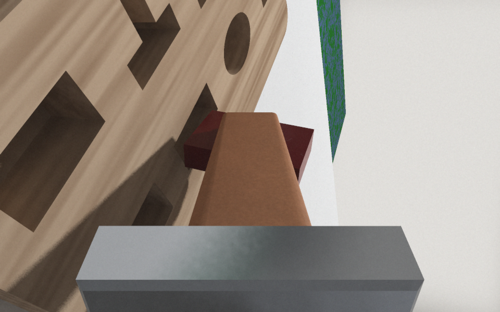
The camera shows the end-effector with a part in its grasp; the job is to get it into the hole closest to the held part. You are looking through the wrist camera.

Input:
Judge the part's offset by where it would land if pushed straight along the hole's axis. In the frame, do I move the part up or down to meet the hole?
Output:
up

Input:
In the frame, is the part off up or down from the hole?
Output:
down

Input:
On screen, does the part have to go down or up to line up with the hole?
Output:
Up

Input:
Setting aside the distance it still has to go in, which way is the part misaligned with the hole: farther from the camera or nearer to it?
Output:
Nearer

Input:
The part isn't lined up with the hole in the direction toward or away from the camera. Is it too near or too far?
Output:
Too near

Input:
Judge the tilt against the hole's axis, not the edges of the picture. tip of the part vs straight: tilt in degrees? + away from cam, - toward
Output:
-8.1°

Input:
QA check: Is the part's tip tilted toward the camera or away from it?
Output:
The tip is tilted 8.1° toward the camera.

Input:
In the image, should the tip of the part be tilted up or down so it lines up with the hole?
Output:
down

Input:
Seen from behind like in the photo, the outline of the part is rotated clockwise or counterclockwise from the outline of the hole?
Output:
clockwise

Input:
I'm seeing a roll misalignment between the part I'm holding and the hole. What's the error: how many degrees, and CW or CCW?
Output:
21.9° CW

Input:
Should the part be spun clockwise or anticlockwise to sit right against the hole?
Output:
anticlockwise
